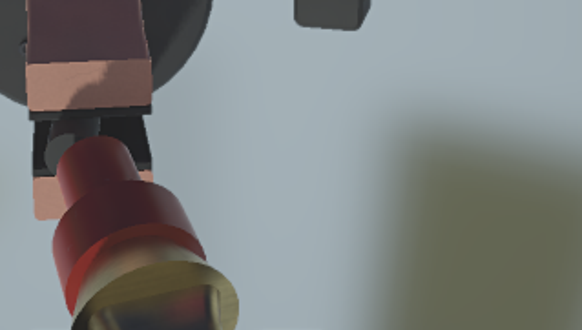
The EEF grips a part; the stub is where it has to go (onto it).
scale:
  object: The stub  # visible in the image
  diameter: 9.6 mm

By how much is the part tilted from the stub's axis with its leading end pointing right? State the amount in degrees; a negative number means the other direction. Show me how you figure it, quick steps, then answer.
Leading end at (94, 166)
30 mm back along its center line: (135, 277)
If it were straight, that would be at (83, 256)
The difference has a component of 55.3 px right
At about 6.35 px/mm, that's 55.3 / 6.35 = 8.7 mm
Its back end leans asin(8.7 / 30) = 17° that way, so its leading end points left
Answer: -17
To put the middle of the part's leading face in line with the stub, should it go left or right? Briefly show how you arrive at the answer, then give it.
Leading end at (94, 166), stub at (70, 157)
Gap along the axis ≈ 2.2 mm
Pushed straight on, it lands at (94, 161)
Its miss has a component of 24.8 px right
Scale that way ≈ 5.32 px/mm
Offset = 24.8 / 5.32 = 4.7 mm
Answer: left
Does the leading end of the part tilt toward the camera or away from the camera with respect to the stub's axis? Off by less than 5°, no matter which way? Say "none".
toward
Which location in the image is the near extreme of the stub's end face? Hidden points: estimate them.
(73, 134)
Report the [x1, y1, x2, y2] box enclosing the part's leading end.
[56, 134, 130, 197]
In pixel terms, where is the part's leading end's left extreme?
(56, 168)
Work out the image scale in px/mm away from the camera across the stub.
4.8
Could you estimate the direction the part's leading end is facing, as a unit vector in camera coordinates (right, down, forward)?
[-0.30, -0.46, 0.84]
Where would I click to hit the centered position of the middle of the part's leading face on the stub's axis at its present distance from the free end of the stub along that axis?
(69, 162)
